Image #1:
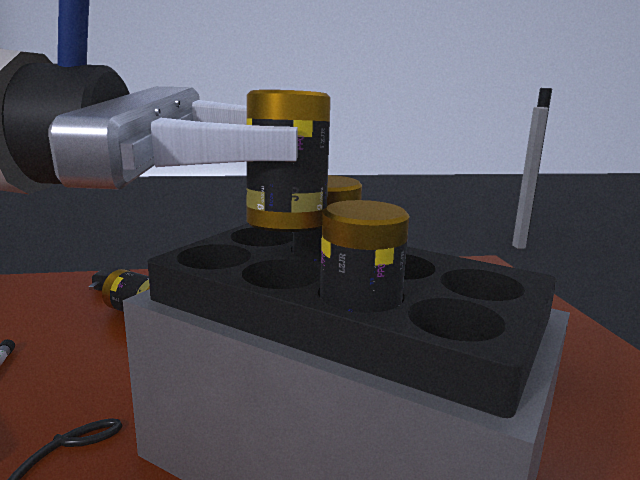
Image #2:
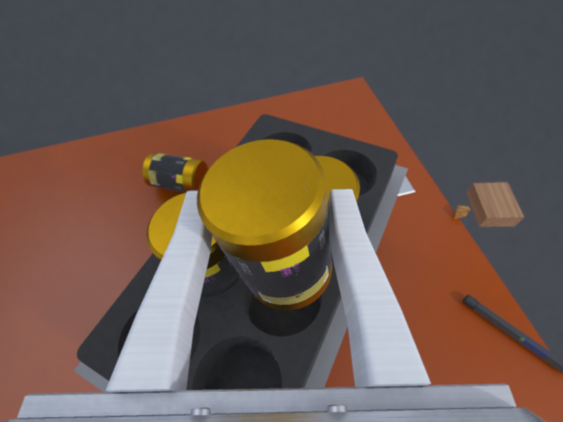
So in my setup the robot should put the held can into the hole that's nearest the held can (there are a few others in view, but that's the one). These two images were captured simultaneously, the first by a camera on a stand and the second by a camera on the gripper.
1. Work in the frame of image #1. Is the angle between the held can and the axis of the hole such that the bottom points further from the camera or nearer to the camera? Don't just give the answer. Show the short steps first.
If it were straight, the held can would be seen about 74° from end-on
It's seen about 79° from end-on
Its upper end leans 79 - 74 = 5° further from the camera, so its bottom points nearer to the camera
=> nearer
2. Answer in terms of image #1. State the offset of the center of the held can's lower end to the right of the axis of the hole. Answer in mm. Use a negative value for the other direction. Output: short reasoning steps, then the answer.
Bottom at (286, 224), hole at (281, 273)
Gap along the axis ≈ 32.3 mm
Pushed straight in, it lands at (286, 277)
Its miss has a component of 4.4 px to the right
Scale that way ≈ 1.68 px/mm
Offset = 4.4 / 1.68 = 2.6 mm
=> 2.6
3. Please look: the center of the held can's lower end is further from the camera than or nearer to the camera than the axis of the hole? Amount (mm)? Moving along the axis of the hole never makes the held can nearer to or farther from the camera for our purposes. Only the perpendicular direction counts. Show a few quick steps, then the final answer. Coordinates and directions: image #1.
Image #1: bottom at (286, 224), hole at (281, 273)
Image #2: bottom at (288, 268), hole at (282, 295)
Let g be the gap along the axis, d the offset away from image #1's camera, and s the offset to the right in image #1
s ≈ 2.6 mm
In image #1 it looks 27.8 mm out along the axis: 0.93 g + 0.37 d = 27.8
In image #2 it looks 6.3 mm across the axis (right is positive): -1.0 d + 0.07 s = 6.3
Solving: g = 32.3 mm, d = -6.1 mm
=> nearer, 6.1 mm
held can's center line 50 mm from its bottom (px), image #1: (288, 135)
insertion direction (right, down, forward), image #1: [-0.03, 0.95, 0.31]
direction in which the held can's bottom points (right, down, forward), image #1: [-0.03, 0.97, 0.22]
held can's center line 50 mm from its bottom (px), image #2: (270, 218)
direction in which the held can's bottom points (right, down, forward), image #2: [0.16, 0.55, 0.82]
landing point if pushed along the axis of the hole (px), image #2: (291, 289)
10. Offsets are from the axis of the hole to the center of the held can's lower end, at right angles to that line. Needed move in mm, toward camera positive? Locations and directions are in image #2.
2.4 mm
